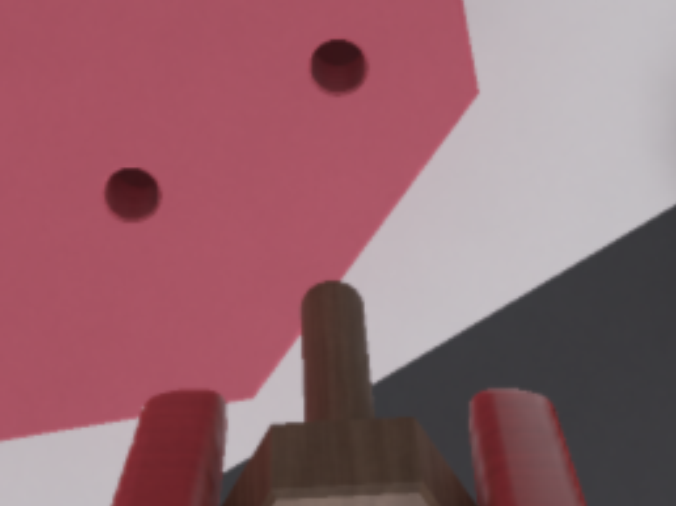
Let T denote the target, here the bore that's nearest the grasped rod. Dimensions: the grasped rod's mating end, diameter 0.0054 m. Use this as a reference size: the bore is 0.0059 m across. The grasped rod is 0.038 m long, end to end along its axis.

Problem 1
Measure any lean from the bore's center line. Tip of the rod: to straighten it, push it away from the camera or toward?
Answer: Away
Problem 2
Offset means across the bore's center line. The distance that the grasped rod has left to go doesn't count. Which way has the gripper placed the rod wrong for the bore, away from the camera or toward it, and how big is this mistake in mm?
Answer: Away from the camera, 8 mm.
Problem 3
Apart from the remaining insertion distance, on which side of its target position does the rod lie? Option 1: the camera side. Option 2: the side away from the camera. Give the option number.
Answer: 2
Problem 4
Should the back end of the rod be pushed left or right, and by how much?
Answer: Left, 2°
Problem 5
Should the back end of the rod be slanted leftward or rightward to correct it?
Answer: It should be slanted leftward.
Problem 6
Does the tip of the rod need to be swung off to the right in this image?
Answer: Yes.
